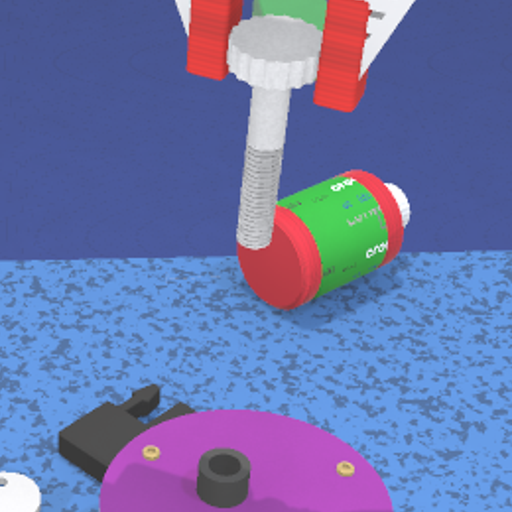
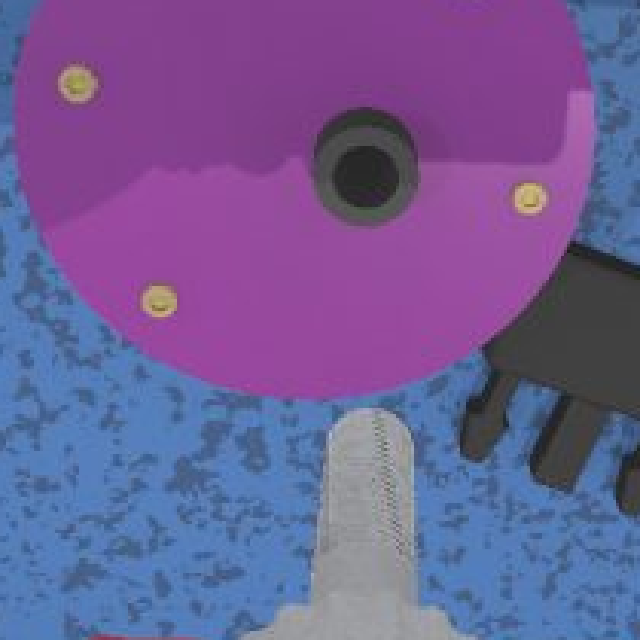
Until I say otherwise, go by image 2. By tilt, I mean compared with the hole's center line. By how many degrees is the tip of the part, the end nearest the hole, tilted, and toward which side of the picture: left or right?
1.7° to the right
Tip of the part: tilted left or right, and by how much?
Right by 1.7°
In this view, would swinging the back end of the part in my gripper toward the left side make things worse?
Yes
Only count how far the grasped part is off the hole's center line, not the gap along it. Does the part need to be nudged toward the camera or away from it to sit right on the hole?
Toward it
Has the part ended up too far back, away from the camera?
Yes
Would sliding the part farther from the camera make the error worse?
Yes
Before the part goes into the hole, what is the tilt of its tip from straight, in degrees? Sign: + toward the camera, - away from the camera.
-4.2°
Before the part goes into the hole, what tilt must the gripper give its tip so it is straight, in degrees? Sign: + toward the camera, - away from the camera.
+4.2°
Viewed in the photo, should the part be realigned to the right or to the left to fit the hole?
Right
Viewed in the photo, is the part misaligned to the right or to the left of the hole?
Left
